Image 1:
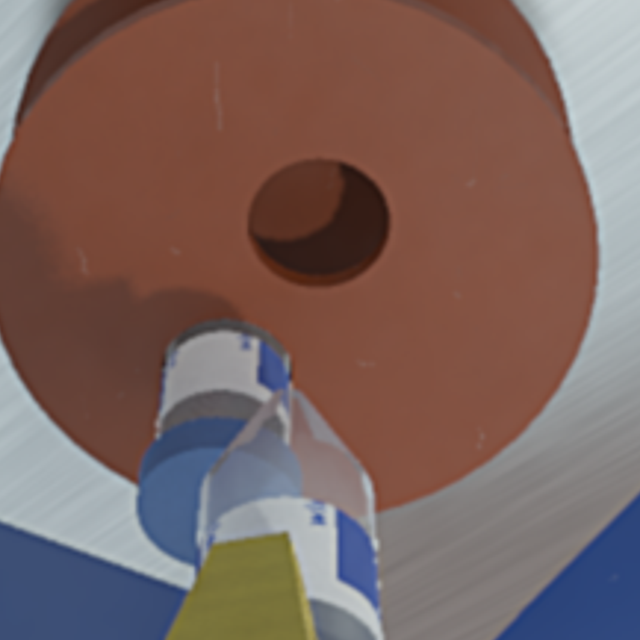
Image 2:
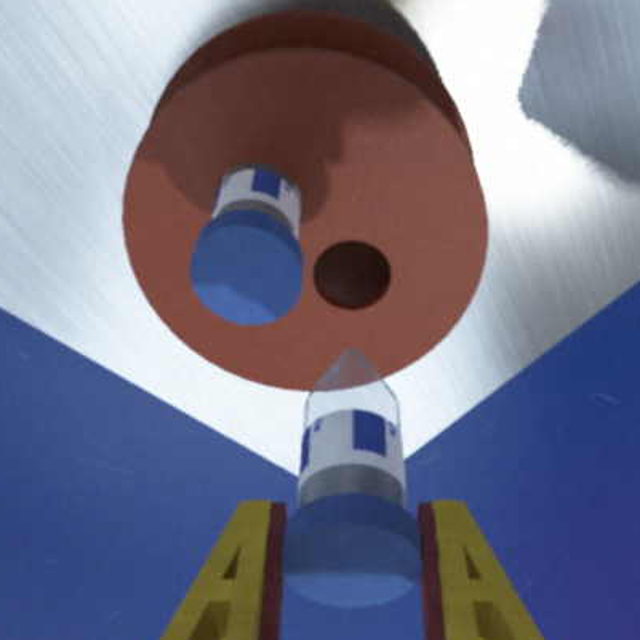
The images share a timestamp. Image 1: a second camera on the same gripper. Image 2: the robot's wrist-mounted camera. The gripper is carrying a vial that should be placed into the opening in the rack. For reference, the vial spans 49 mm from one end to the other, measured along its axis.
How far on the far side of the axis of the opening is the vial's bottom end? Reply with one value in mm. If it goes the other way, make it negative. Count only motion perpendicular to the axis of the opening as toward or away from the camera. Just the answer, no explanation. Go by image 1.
0.8
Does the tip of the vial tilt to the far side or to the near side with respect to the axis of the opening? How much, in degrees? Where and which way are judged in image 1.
0°
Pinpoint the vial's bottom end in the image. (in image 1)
[287, 404]
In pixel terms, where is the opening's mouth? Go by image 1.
[319, 225]
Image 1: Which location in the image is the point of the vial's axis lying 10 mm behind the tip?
[287, 466]
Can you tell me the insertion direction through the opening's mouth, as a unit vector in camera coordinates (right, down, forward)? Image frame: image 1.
[0.00, -0.75, 0.66]
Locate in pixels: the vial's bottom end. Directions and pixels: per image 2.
[351, 357]
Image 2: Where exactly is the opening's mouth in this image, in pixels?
[352, 276]
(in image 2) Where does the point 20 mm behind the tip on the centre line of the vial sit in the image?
[351, 430]
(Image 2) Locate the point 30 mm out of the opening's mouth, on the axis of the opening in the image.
[352, 360]
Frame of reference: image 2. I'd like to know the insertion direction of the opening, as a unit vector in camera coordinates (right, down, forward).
[0.00, -0.75, 0.66]
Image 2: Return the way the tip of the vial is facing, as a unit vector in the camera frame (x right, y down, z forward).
[0.00, -0.75, 0.66]
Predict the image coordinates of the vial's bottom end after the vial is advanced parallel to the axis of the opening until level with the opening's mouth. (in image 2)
[351, 261]
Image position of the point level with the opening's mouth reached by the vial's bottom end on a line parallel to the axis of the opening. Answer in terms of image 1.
[289, 231]
